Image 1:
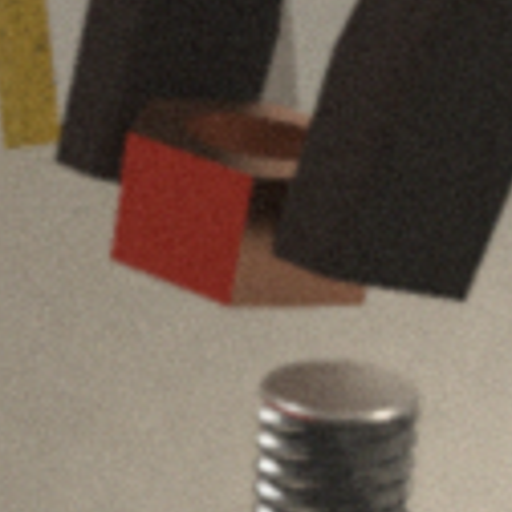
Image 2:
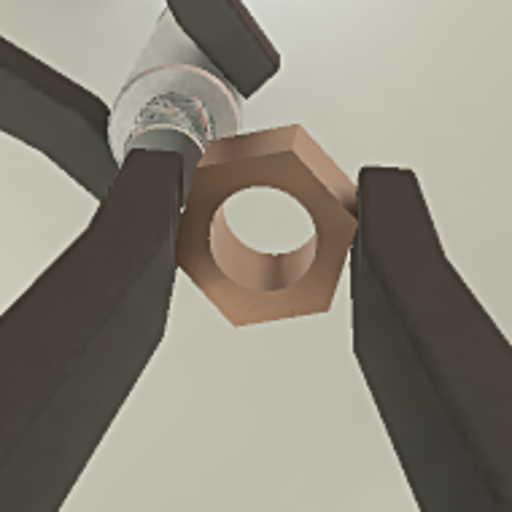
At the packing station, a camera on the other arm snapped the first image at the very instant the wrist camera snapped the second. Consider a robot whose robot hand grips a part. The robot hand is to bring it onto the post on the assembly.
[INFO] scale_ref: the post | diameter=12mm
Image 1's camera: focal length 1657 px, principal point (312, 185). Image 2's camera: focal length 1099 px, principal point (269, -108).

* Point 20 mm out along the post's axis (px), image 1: (356, 113)
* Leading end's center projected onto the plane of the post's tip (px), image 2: (271, 191)
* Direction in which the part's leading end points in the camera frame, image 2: [0.11, -0.09, 0.99]
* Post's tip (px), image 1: (339, 385)
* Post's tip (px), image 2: (163, 169)

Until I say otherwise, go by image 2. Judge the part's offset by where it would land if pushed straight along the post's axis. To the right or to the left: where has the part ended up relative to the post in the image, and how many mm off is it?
To the right, 14 mm

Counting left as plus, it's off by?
-14 mm
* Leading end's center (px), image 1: (242, 261)

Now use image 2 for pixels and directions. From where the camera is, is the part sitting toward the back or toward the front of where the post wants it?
back

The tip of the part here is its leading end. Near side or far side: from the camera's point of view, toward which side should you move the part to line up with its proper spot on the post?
Near side

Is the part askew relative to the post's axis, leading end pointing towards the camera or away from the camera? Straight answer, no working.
Towards

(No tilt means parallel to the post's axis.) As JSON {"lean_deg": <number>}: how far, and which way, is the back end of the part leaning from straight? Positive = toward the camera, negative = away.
{"lean_deg": -4}
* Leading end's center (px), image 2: (272, 205)
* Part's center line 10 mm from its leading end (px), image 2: (262, 238)
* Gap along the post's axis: 5 mm
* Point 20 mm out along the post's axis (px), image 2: (148, 223)
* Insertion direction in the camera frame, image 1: [-0.05, 0.97, 0.23]
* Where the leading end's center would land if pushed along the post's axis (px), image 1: (239, 328)
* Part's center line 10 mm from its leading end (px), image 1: (263, 139)

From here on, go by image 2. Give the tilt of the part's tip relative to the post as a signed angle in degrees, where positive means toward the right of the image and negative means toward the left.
+7°

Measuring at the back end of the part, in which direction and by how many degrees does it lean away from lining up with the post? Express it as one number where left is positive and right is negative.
+7°
